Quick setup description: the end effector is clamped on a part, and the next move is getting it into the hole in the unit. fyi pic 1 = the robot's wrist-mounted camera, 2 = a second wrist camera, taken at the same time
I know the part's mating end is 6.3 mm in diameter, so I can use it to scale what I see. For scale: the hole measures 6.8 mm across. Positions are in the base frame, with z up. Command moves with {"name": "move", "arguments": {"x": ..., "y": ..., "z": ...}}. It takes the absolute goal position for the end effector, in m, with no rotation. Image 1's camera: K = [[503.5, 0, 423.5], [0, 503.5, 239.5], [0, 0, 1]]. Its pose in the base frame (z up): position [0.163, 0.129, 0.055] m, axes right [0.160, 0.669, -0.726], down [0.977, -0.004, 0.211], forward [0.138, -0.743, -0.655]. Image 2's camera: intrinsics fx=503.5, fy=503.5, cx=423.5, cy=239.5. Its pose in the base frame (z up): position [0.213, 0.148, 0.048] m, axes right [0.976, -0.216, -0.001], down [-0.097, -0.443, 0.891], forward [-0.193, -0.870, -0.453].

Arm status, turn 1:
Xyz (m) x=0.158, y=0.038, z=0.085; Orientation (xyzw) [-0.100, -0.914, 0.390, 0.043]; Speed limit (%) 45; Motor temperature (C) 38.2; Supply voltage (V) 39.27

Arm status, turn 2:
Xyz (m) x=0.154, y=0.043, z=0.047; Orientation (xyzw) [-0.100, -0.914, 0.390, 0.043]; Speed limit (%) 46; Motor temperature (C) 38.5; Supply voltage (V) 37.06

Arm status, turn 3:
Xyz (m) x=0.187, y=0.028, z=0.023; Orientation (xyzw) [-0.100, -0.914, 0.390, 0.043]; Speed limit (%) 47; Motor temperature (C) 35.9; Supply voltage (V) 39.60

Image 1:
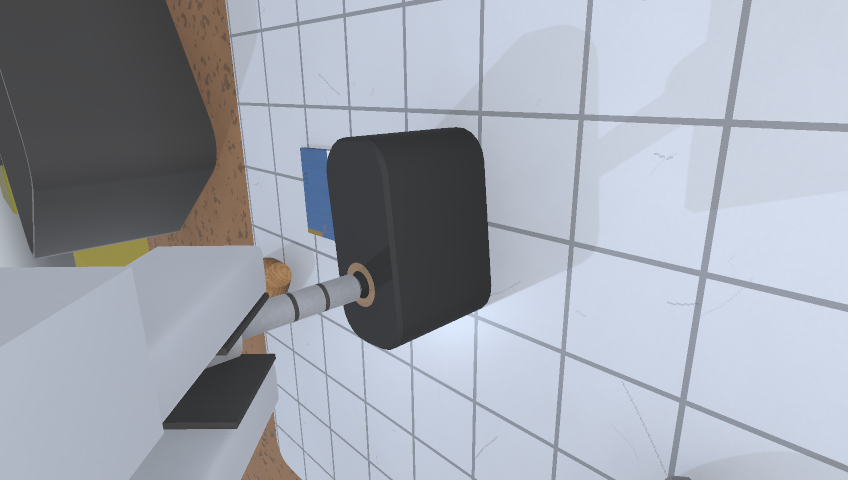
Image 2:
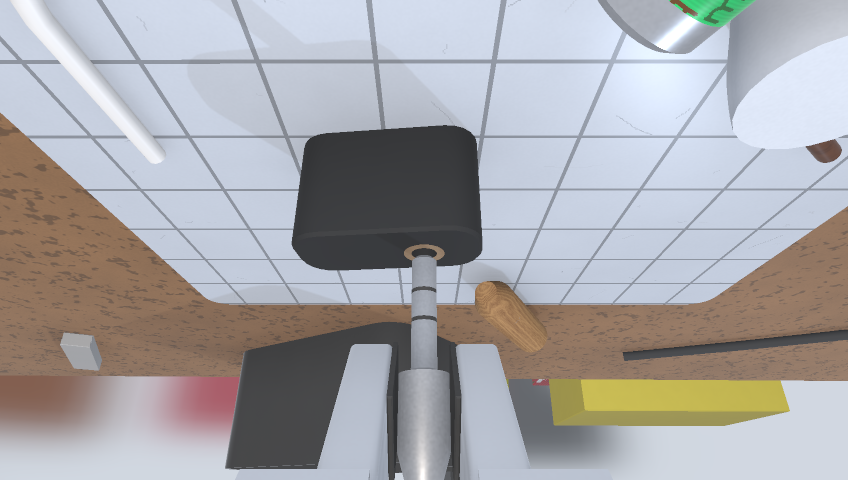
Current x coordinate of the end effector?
0.187
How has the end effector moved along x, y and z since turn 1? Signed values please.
x=0.029, y=-0.010, z=-0.062
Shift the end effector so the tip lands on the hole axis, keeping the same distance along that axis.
{"name": "move", "arguments": {"x": 0.187, "y": 0.028, "z": 0.023}}
